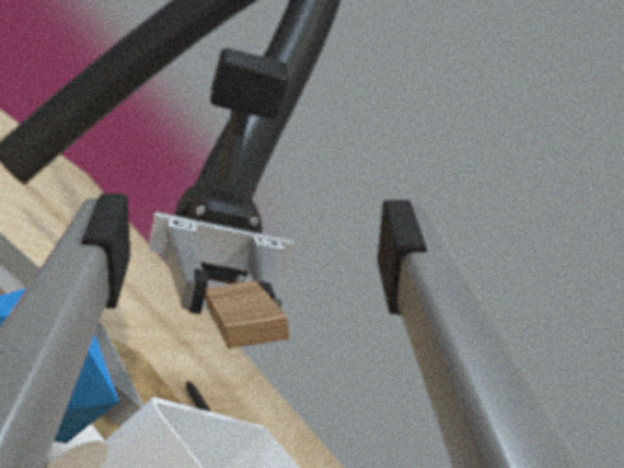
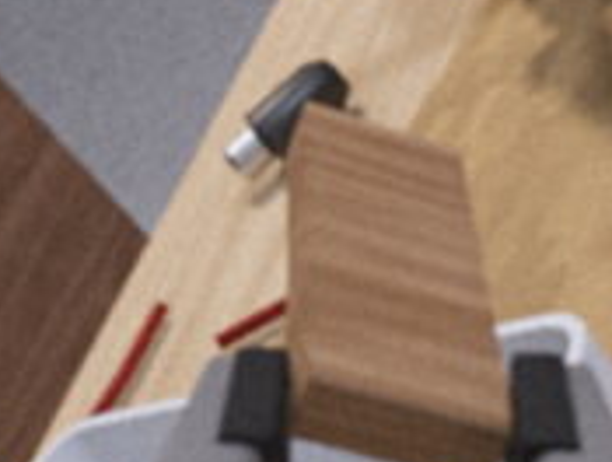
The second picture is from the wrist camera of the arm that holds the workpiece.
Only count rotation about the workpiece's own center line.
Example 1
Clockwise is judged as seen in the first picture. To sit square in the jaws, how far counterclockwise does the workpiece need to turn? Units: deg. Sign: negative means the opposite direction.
-19
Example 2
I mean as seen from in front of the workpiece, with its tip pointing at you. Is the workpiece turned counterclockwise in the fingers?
yes
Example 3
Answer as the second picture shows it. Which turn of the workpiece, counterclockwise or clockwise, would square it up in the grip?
counterclockwise
